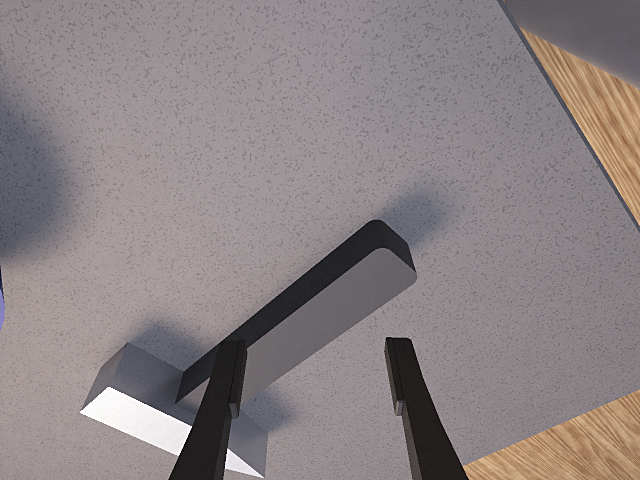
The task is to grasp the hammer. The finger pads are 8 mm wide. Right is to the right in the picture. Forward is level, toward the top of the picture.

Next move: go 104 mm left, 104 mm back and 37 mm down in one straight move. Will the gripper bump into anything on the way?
No.
